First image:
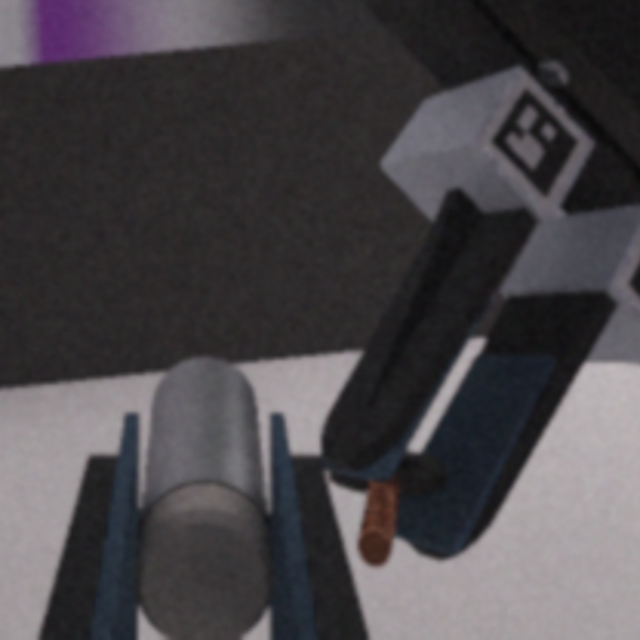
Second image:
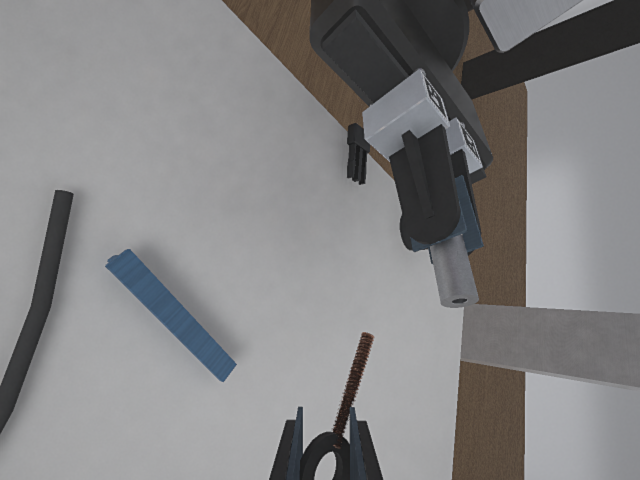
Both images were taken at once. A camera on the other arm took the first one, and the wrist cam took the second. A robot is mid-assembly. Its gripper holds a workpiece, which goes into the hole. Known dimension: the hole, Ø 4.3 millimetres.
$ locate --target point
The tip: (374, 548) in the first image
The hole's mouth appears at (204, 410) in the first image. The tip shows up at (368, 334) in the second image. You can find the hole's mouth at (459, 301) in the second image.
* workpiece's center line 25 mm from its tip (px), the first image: (383, 489)
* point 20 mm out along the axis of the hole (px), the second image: (475, 372)
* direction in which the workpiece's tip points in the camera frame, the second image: [0.36, -0.82, 0.45]
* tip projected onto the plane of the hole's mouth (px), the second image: (366, 301)
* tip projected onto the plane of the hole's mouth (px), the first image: (390, 611)

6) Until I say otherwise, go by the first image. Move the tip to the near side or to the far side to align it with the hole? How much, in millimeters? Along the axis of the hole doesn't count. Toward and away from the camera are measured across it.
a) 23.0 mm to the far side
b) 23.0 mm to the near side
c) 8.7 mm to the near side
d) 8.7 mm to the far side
b

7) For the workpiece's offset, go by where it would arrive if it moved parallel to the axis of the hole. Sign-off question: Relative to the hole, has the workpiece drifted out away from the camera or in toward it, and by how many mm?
Out away from the camera, 23.0 mm

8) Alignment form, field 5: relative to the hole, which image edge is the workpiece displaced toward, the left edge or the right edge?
Right edge

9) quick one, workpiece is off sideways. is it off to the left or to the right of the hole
to the right

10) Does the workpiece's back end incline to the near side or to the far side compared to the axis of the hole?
far side

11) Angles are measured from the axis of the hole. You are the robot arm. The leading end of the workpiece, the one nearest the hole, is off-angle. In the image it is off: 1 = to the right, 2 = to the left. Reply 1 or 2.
2

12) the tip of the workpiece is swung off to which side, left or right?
left

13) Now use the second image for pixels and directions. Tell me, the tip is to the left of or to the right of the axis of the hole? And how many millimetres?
left, 26.9 mm

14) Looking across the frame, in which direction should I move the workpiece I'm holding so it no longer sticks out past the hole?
To the right.

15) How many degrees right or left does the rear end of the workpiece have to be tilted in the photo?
21° right.

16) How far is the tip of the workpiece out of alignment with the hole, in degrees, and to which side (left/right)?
21 degrees, right
